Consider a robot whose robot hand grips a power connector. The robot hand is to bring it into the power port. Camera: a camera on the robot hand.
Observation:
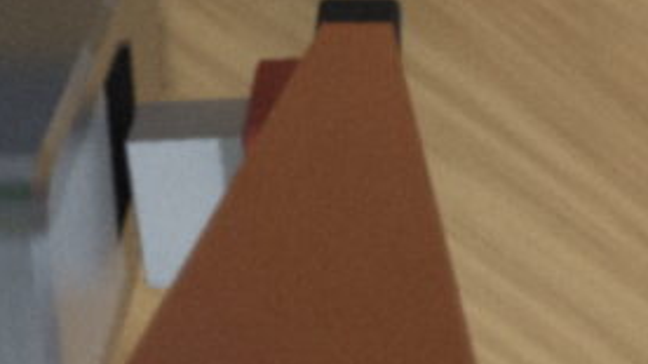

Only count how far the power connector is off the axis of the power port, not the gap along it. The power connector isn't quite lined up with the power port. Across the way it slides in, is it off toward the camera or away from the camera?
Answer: away

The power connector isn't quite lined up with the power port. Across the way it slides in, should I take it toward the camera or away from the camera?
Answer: toward

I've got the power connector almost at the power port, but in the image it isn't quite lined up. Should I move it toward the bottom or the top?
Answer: top

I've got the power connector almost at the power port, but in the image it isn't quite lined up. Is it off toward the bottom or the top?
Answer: bottom

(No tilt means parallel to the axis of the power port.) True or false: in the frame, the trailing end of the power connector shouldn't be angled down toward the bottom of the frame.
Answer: False

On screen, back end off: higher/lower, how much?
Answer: Higher, 3°

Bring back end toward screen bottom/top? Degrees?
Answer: Toward screen bottom, 3°
